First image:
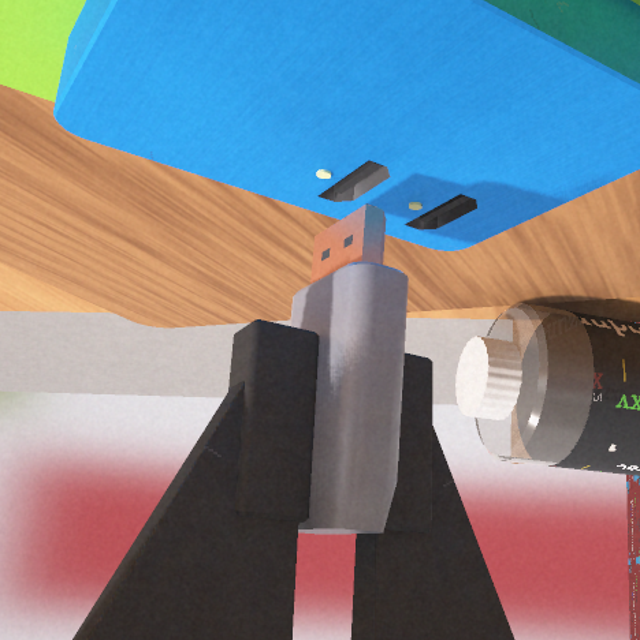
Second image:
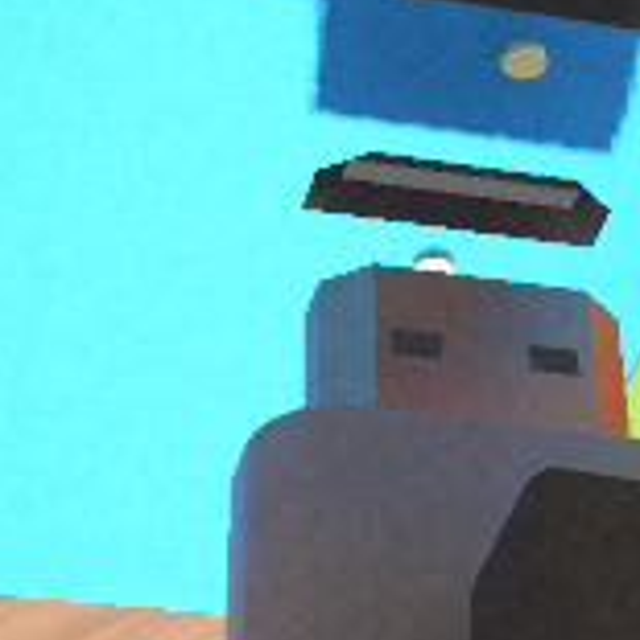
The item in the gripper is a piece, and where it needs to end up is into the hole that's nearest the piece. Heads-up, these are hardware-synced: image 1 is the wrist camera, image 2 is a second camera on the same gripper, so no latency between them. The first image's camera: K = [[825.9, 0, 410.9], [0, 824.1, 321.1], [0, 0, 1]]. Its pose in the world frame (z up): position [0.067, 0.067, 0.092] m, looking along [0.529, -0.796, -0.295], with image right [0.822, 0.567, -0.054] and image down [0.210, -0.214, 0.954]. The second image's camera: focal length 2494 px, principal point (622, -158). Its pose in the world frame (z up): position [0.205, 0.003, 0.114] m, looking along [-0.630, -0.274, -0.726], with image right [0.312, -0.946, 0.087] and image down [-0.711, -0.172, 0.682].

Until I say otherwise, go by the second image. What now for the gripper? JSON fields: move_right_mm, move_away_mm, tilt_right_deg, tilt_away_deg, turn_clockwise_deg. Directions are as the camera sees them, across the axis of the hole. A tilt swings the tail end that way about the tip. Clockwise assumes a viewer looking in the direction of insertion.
{"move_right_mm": 0.0, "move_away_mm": 0.0, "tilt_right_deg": 0, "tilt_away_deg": 0, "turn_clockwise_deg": 0}
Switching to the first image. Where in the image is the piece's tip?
(353, 223)
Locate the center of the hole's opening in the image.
(356, 184)
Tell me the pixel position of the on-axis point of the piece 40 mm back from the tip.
(329, 519)
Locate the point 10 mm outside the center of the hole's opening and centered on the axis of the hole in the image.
(351, 250)
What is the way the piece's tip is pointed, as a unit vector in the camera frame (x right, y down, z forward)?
[0.05, -0.95, 0.30]
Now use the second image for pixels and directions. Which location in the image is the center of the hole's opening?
(462, 197)
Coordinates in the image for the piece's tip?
(468, 302)
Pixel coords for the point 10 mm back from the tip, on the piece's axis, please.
(477, 495)
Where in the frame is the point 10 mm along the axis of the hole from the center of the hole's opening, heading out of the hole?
(471, 376)
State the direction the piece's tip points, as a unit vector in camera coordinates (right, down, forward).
[-0.08, -0.68, 0.73]
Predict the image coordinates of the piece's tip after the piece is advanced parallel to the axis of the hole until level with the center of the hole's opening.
(462, 197)
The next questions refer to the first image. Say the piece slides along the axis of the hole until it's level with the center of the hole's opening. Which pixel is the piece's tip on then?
(356, 184)
